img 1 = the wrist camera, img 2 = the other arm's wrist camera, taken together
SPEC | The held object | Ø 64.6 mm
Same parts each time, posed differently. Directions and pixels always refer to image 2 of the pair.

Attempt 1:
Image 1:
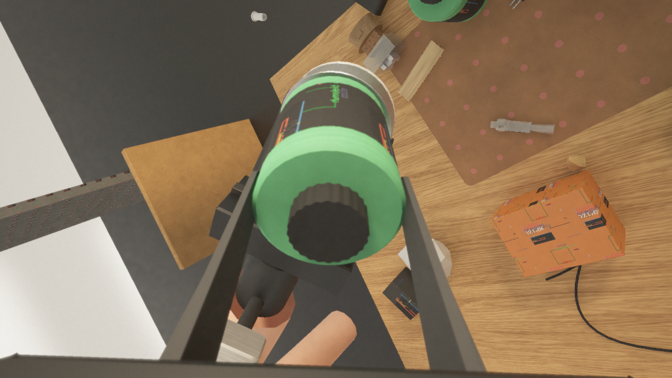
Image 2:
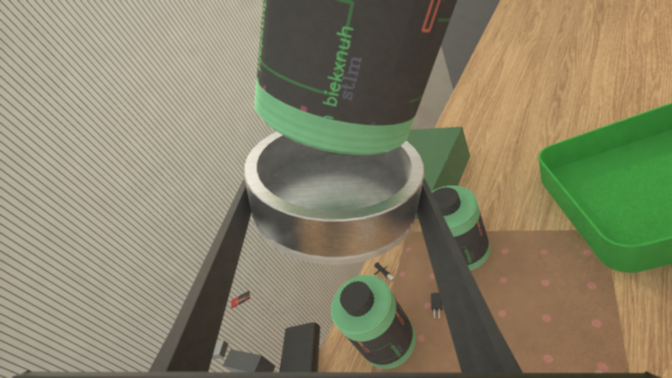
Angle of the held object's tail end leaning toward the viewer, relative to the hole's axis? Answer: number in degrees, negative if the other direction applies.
-4

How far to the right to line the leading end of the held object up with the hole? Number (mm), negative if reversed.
0.8

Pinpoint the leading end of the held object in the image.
[332, 118]

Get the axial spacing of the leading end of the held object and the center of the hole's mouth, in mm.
15.4 mm

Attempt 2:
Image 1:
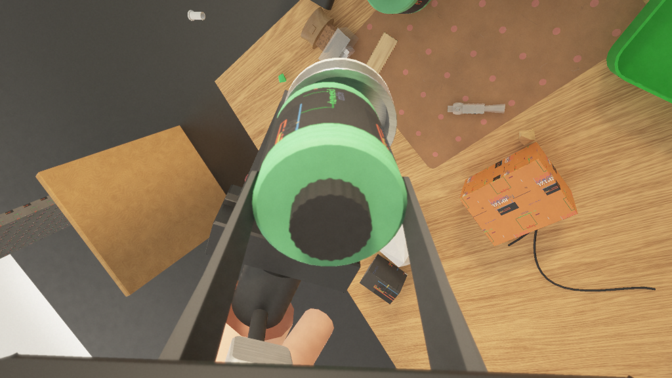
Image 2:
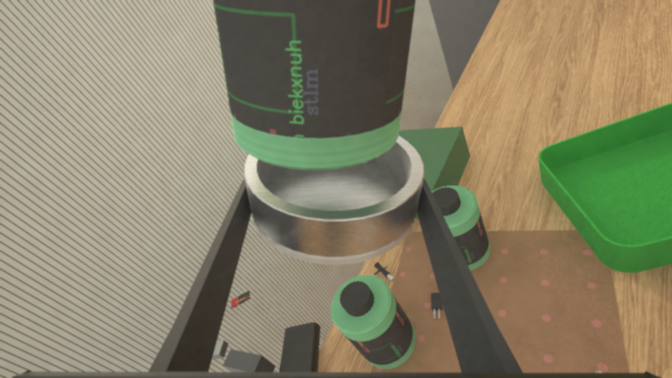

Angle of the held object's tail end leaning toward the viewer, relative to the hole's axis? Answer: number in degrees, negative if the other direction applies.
-4

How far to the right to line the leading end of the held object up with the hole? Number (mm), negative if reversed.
6.9

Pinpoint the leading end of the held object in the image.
[316, 132]

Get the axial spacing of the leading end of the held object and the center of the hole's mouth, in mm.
13.9 mm

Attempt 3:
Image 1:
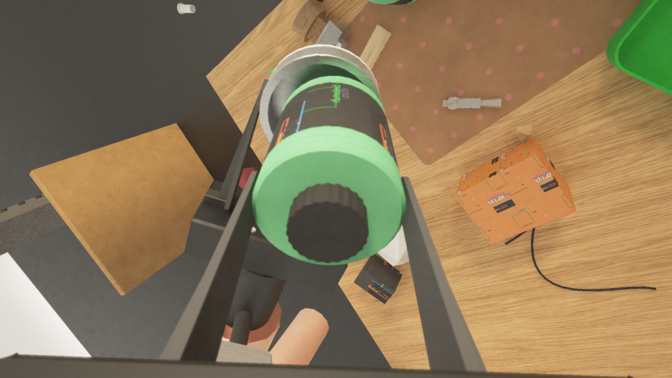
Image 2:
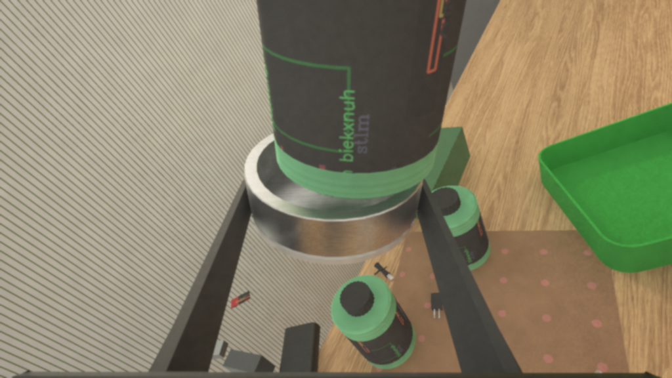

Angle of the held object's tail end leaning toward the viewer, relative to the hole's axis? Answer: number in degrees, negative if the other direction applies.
0

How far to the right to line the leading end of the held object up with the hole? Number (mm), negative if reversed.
-8.6

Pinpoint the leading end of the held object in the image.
[354, 153]

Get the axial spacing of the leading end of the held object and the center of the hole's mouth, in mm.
4.2 mm

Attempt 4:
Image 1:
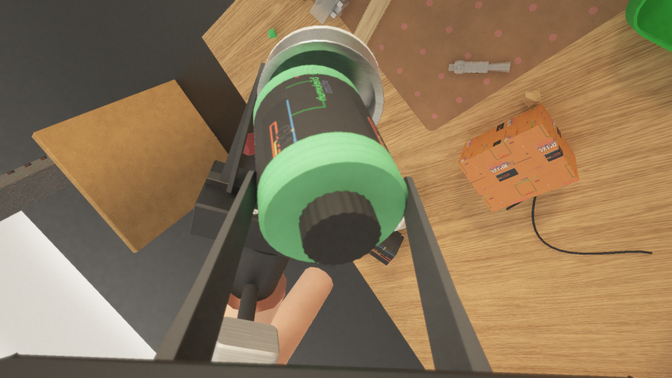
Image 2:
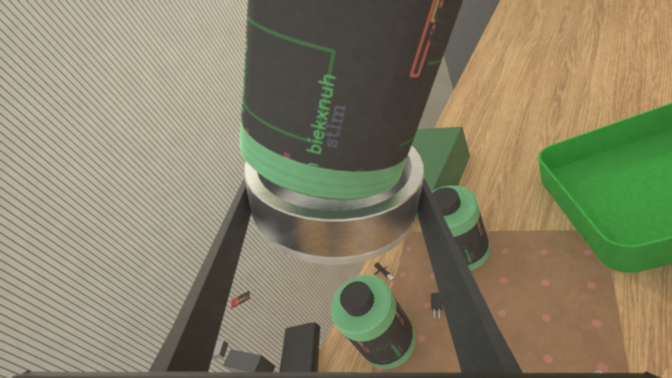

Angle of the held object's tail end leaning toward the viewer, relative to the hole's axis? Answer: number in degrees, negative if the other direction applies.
-4

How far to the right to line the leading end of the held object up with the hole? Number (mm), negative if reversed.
5.0

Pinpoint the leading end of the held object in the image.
[321, 155]

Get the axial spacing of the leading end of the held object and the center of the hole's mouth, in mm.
6.4 mm

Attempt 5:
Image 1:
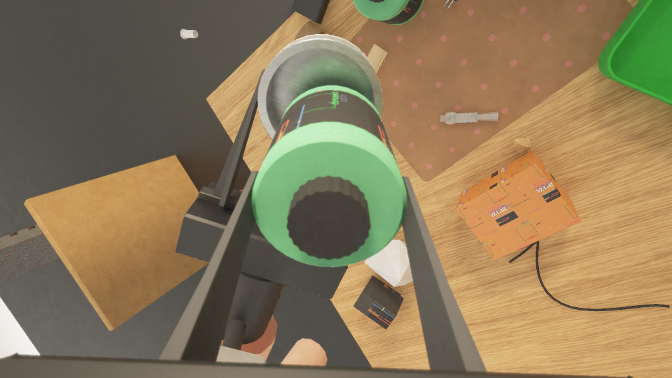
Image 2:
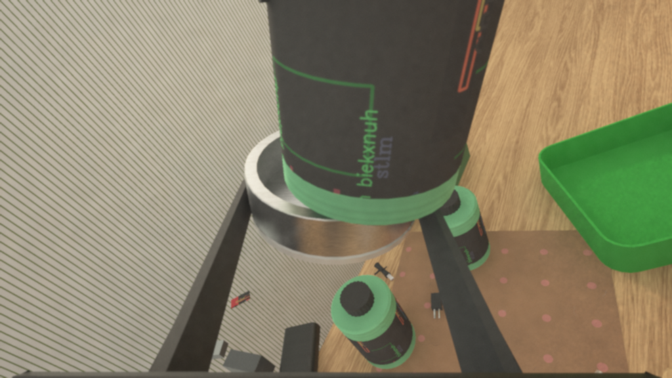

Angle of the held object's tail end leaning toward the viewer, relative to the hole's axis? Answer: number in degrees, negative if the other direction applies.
0

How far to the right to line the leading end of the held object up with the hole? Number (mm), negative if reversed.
-14.0

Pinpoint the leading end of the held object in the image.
[367, 171]

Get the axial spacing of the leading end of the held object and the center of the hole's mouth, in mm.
4.3 mm
